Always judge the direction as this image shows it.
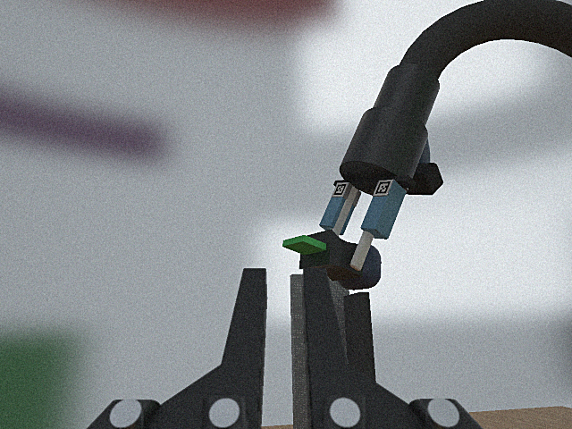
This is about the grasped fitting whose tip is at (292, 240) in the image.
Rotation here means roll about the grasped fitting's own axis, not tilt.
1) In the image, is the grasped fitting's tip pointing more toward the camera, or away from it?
Toward
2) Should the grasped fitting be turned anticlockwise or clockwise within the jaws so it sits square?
Clockwise
